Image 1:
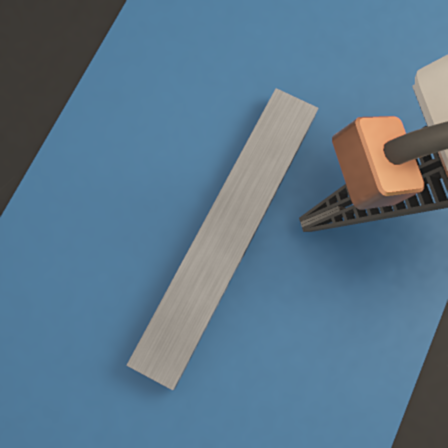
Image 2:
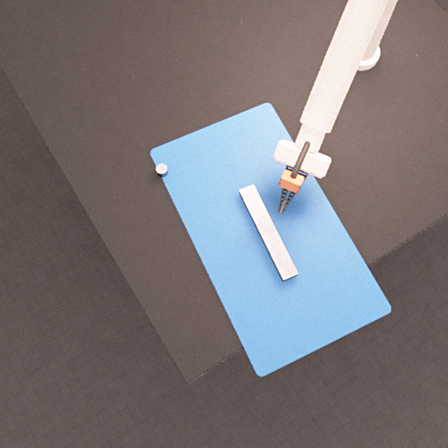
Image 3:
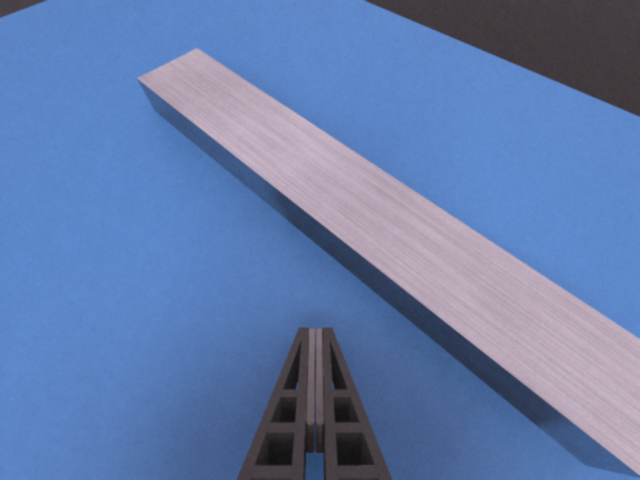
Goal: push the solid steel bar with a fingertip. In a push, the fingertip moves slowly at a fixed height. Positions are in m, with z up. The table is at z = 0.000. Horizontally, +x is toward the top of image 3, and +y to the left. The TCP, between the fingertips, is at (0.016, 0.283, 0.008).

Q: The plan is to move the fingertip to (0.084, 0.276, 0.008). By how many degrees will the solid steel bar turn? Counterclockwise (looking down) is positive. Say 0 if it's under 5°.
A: 0

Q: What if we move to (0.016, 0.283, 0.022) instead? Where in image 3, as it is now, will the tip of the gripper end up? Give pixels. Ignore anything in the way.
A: (315, 330)

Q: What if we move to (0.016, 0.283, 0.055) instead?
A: (315, 293)

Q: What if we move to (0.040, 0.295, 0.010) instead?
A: (282, 268)
